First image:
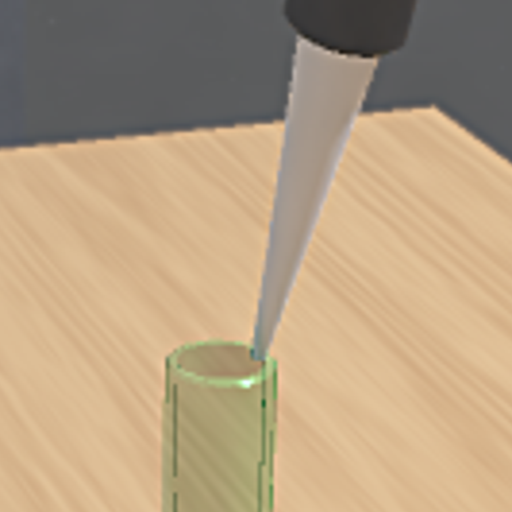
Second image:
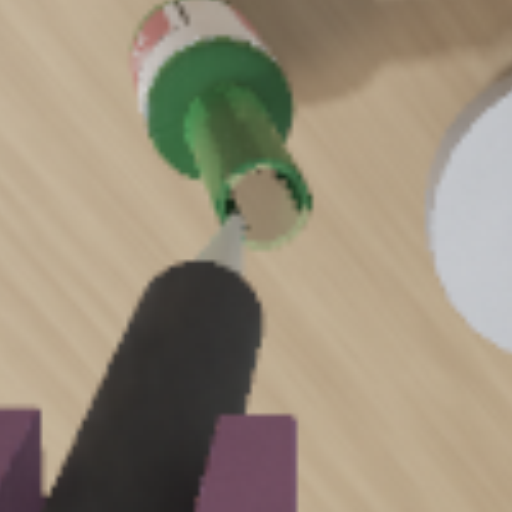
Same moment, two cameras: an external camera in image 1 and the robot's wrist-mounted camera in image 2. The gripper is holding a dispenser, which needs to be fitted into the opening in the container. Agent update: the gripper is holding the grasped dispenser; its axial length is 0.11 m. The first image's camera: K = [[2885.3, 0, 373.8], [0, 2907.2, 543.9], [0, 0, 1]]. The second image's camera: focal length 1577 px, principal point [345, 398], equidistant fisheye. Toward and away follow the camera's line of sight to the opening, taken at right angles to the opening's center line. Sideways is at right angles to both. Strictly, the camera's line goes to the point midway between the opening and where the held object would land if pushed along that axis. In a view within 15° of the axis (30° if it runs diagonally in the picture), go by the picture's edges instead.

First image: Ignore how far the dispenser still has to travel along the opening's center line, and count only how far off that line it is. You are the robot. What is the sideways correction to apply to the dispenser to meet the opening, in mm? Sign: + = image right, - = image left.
-4 mm

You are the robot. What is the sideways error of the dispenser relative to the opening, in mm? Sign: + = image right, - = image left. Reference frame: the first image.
+4 mm

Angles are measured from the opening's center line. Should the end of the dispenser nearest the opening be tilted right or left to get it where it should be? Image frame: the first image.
right

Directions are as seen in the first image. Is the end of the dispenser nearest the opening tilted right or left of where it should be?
left

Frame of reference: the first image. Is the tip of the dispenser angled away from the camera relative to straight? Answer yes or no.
yes

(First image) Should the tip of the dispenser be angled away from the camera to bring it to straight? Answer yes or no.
no
